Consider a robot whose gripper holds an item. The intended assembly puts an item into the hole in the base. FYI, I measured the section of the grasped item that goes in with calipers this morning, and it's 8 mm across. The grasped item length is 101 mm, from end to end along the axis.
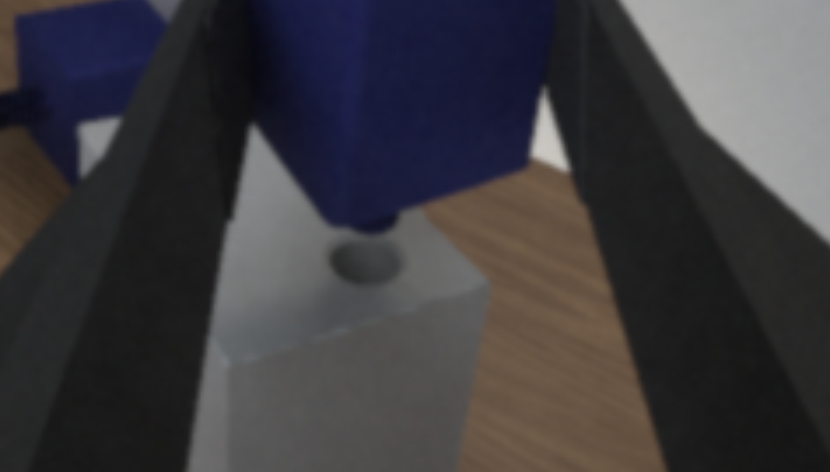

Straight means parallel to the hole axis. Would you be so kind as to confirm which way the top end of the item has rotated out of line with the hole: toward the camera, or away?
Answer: Toward
